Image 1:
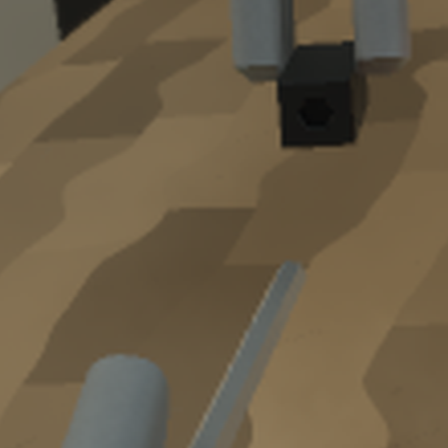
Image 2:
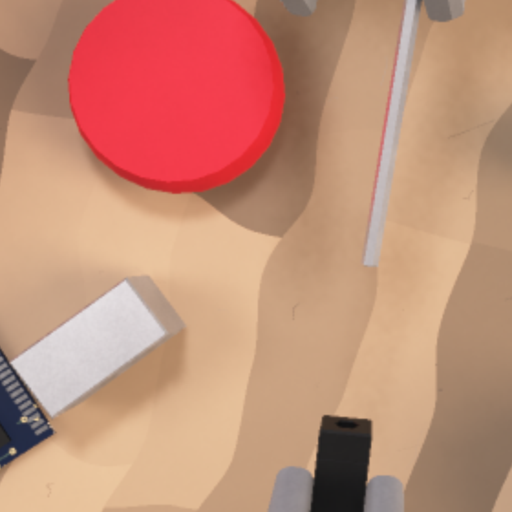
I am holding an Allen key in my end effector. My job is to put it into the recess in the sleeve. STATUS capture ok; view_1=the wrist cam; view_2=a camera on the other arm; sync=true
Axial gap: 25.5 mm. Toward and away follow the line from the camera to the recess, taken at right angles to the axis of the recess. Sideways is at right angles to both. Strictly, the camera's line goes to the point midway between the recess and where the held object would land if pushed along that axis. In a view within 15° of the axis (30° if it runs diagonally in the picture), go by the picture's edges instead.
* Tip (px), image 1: (292, 274)
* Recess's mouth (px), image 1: (315, 114)
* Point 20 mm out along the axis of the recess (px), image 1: (297, 156)
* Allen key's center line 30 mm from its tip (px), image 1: (236, 390)
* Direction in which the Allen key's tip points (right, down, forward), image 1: [0.08, -0.12, 0.99]
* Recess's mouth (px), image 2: (346, 424)
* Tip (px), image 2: (369, 266)
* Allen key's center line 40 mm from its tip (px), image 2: (406, 42)
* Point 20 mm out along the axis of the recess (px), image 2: (360, 306)
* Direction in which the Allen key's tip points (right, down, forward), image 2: [-0.16, 0.98, 0.06]
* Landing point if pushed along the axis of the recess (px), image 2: (353, 405)
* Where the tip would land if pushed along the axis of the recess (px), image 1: (315, 205)
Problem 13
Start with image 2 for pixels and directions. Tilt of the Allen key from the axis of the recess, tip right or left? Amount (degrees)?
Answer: Left, 3°
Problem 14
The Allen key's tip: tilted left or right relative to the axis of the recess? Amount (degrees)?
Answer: Left, 3°
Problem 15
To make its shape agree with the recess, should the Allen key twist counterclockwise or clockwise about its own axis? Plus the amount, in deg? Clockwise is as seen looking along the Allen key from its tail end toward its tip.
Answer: Can't tell exactly from this view: somewhere between 2° clockwise and 34° counterclockwise. I'd look again from closer, or from another side.
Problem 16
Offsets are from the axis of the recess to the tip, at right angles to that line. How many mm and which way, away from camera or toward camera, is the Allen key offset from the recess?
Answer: 11 mm away from the camera.
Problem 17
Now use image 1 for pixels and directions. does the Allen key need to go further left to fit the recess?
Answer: yes
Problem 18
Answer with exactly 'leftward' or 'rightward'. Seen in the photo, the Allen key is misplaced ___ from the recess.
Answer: rightward
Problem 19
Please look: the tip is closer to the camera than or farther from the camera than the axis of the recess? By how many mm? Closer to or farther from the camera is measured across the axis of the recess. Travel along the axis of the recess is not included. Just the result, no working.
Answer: Farther, 10 mm
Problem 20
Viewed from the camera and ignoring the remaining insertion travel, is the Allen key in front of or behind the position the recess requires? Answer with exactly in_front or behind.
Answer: behind
